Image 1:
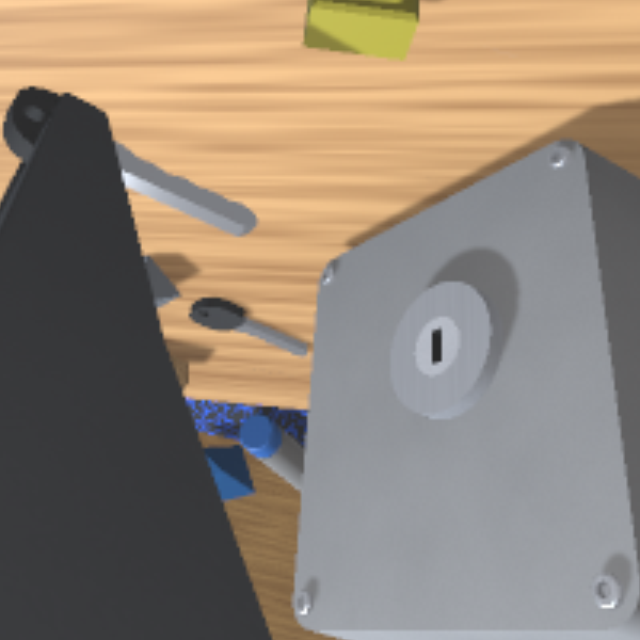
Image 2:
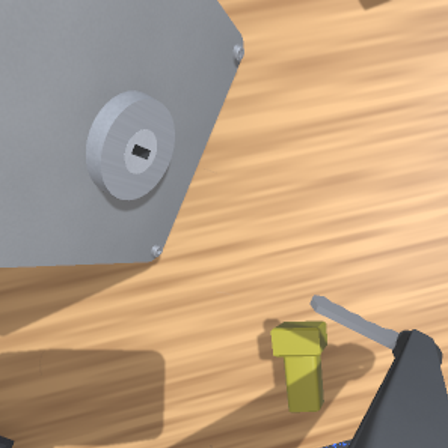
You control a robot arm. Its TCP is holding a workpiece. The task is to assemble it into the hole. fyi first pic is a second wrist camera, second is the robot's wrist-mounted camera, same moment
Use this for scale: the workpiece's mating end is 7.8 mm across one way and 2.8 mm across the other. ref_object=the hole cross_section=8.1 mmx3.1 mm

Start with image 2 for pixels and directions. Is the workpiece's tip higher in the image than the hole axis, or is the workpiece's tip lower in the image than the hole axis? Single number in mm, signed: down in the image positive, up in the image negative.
16.6

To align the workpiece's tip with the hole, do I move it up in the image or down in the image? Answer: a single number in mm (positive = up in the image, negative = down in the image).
16.6

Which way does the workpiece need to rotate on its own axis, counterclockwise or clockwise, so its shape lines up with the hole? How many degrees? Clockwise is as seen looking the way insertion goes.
clockwise, 22°

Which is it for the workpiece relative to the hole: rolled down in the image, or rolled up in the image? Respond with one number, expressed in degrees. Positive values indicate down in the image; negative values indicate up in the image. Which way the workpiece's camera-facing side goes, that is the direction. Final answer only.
22

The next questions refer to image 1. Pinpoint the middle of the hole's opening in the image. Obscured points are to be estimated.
(436, 345)

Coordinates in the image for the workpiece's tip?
(252, 224)

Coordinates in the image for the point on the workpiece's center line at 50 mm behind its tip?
(9, 112)

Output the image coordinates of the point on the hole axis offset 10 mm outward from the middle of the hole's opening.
(403, 330)

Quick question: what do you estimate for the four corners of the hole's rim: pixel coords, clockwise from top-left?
(431, 331), (441, 327), (442, 361), (432, 364)

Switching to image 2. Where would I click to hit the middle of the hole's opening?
(141, 152)

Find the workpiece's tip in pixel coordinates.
(312, 299)

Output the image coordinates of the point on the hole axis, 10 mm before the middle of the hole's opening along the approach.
(176, 170)

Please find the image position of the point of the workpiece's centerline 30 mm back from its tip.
(391, 339)

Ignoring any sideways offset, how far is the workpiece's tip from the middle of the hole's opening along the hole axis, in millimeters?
61.5 mm

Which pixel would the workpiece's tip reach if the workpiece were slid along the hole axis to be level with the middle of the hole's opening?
(117, 201)

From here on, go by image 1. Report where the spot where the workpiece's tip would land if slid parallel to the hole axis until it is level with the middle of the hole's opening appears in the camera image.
(494, 335)

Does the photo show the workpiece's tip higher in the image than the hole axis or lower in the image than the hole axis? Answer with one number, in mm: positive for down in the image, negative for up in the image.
-7.2
